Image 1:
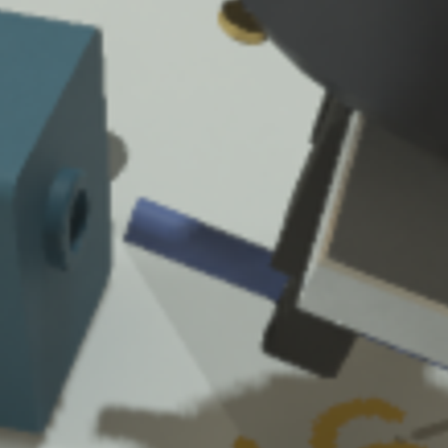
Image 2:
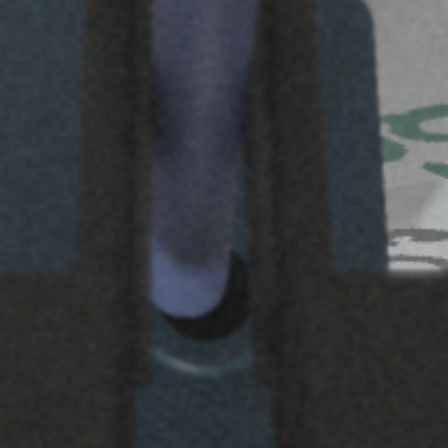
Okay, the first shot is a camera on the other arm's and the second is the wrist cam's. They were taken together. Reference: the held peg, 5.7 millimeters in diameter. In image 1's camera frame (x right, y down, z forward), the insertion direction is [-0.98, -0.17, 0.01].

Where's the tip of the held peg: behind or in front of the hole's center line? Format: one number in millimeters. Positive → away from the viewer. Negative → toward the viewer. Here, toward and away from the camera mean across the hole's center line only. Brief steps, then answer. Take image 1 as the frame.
Tip at (131, 218), hole at (78, 221)
Gap along the axis ≈ 5.9 mm
Pushed straight in, it lands at (82, 210)
Its miss has a component of 2.0 px away from the viewer
Scale that way ≈ 2.2 px/mm
Offset = 2.0 / 2.2 = 0.9 mm
Answer: 0.9
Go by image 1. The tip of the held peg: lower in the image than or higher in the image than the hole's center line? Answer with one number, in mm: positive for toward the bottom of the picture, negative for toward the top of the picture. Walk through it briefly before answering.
Tip at (131, 218), hole at (78, 221)
Gap along the axis ≈ 5.9 mm
Pushed straight in, it lands at (82, 210)
Its miss has a component of 11.8 px toward the top of the picture
Scale that way ≈ 8.62 px/mm
Offset = 11.8 / 8.62 = 1.4 mm
Answer: -1.4
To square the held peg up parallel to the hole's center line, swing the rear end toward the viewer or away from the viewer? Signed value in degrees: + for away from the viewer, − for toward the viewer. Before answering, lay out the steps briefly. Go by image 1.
If it were straight, the held peg would be seen about 77° from end-on
It's seen about 86° from end-on
Its rear end leans 86 - 77 = 9° away from the viewer, so its tip points toward the viewer
Answer: -9
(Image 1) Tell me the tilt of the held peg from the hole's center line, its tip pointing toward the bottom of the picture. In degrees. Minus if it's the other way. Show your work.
Tip at (131, 218)
10 mm back along its center line: (211, 251)
If it were straight, that would be at (214, 233)
The difference has a component of 17.8 px toward the bottom of the picture
At about 8.56 px/mm, that's 17.8 / 8.56 = 2.1 mm
Its rear end leans asin(2.1 / 10) = 12° that way, so its tip points toward the top of the picture
Answer: -12
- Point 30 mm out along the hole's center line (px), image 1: (330, 265)
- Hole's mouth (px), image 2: (205, 288)
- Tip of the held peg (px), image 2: (185, 278)
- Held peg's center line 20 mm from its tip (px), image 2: (196, 130)
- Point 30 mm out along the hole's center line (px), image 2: (220, 185)
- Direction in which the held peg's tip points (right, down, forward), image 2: [-0.02, 0.65, 0.76]
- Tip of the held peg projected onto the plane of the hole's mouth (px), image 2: (184, 295)
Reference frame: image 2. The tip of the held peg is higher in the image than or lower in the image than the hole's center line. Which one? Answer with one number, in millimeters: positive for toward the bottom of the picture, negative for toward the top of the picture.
0.5
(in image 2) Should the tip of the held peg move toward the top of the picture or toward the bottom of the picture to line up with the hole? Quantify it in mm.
Up, 0.5 mm
